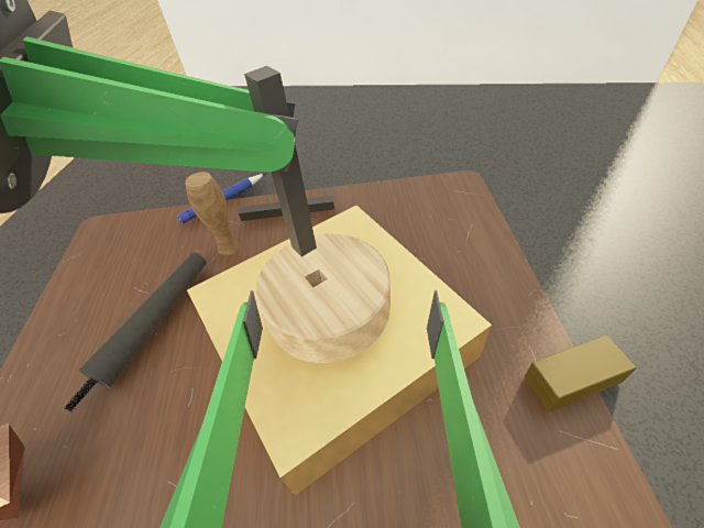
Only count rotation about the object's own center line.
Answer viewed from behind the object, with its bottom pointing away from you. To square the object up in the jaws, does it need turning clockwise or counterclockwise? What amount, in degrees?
Clockwise, 29 degrees
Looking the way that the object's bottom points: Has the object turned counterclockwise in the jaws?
Yes
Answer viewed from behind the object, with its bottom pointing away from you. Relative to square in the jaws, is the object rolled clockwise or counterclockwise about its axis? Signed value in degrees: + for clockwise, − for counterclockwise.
-29
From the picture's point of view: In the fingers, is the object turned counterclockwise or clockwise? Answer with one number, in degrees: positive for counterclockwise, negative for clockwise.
29
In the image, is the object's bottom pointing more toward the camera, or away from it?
Away
